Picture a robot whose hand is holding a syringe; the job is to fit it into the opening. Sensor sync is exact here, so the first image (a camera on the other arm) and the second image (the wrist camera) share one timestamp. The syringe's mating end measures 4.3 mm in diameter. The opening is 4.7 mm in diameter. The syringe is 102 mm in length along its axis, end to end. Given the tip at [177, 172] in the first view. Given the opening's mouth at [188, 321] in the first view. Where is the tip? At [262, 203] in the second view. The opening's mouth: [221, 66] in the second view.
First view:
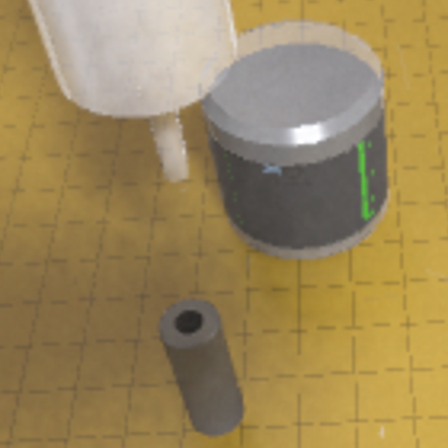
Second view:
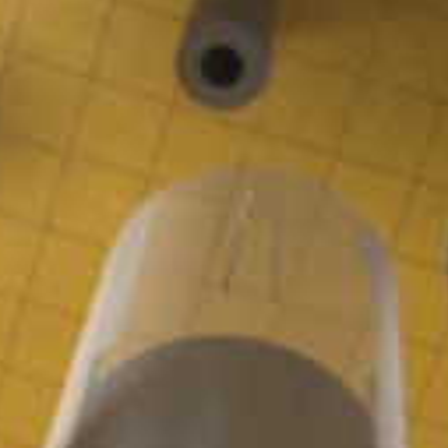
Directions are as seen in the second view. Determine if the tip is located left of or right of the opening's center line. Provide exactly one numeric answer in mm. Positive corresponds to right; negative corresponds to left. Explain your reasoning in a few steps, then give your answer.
Tip at [262, 203], opening at [221, 66]
Gap along the axis ≈ 26.9 mm
Pushed straight in, it lands at [273, 110]
Its miss has a component of 58.8 px right
Scale that way ≈ 9.75 px/mm
Offset = 58.8 / 9.75 = 6.0 mm
Final answer: +6.0

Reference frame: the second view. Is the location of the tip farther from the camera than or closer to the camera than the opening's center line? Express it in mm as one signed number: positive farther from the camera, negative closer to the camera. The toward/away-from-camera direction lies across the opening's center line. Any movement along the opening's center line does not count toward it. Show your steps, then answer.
The second view: tip at [262, 203], opening at [221, 66]
The first view: tip at [177, 172], opening at [188, 321]
Let g be the gap along the axis, d the offset away from the second view's camera, and s the offset to the right in the second view
s ≈ 6.0 mm
In the second view it looks 11.0 mm out along the axis: 0.29 g + 0.96 d - 0.06 s = 11.0
In the first view it looks 20.7 mm out along the axis: 0.61 g - 0.14 d + 0.78 s = 20.7
Solving: g = 27.1 mm, d = 3.6 mm
Final answer: +3.6

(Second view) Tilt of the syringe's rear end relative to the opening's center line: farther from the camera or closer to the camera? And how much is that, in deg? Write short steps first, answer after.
If it were straight, the syringe would be seen about 21° from end-on
It's seen about 22° from end-on
Its rear end leans 22 - 21 = 1° farther from the camera, so its tip points closer to the camera
Final answer: Farther, 1°
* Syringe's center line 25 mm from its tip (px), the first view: [140, 30]
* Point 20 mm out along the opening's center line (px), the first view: [163, 240]
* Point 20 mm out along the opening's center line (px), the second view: [207, 128]
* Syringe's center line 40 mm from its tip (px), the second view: [233, 419]
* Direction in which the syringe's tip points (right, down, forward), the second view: [0.01, -0.20, 0.98]
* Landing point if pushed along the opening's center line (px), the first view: [208, 288]

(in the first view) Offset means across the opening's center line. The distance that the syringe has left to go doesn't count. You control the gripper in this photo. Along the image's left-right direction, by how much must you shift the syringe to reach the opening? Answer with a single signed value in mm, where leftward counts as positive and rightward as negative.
+4.5 mm

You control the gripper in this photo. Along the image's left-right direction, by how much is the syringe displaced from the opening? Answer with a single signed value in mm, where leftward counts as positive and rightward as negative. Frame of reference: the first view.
-4.5 mm
